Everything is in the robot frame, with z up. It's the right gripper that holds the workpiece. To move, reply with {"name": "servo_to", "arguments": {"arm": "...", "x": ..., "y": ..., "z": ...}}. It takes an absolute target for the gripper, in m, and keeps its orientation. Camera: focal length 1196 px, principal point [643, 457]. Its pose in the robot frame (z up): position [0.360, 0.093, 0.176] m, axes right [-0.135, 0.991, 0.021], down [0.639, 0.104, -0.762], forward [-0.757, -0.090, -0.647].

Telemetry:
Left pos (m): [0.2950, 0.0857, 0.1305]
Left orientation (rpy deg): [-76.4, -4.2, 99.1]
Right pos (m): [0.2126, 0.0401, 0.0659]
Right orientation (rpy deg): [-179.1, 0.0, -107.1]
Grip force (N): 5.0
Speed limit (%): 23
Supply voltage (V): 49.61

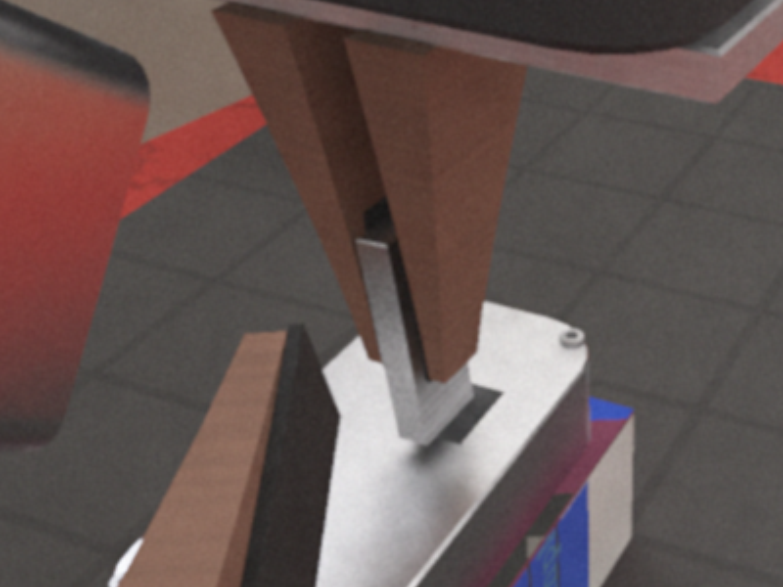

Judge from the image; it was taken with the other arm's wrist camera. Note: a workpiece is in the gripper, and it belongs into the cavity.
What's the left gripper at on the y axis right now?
0.0857 m

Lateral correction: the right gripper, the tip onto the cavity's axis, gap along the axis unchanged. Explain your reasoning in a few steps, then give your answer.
Now at [0.2126, 0.0401, 0.0659]
Move by [-0.0047, 0.0035, 0.0000]
x: 0.2126 - 0.0047 = 0.2079
y: 0.0401 + 0.0035 = 0.0436
z: 0.0659 + 0.0000 = 0.0659
Answer: {"name": "servo_to", "arguments": {"arm": "right", "x": 0.2079, "y": 0.0436, "z": 0.0659}}
